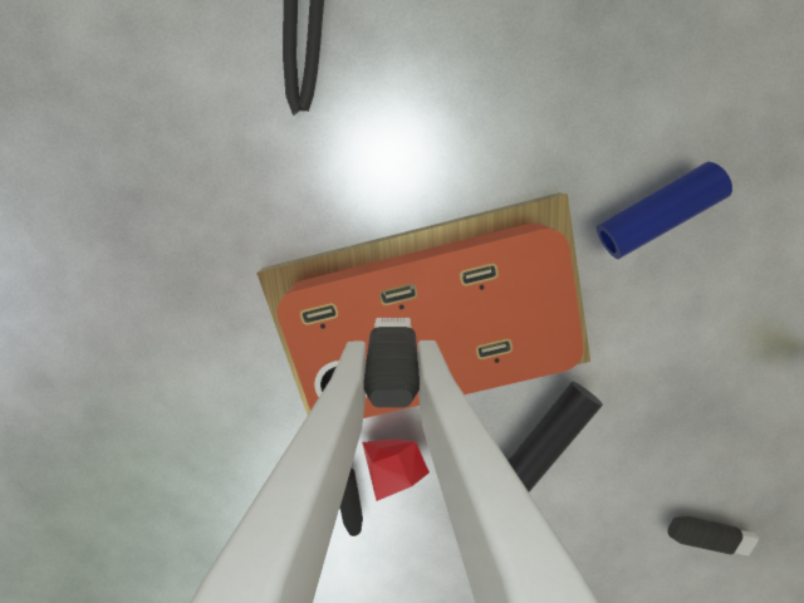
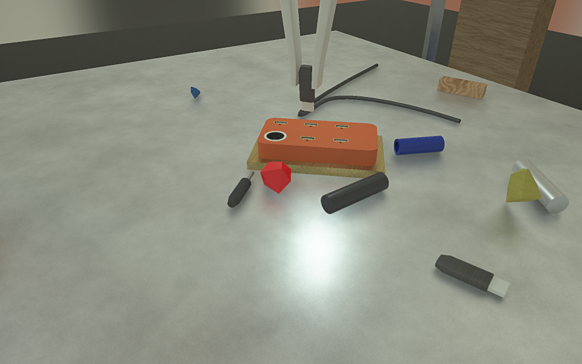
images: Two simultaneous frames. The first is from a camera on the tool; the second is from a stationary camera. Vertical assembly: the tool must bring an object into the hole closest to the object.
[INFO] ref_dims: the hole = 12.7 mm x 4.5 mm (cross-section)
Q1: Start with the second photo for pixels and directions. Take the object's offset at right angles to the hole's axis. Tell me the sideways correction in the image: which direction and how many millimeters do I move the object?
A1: Right, 3.7 mm
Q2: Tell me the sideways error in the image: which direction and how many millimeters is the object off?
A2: Left, 3.7 mm
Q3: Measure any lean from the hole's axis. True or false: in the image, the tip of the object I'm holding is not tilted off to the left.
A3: True
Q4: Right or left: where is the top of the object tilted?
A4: left
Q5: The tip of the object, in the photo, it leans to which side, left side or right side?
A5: right
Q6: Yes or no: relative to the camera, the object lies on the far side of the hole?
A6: No
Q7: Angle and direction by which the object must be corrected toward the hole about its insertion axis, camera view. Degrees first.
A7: 14° counterclockwise
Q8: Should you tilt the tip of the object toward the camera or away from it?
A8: toward
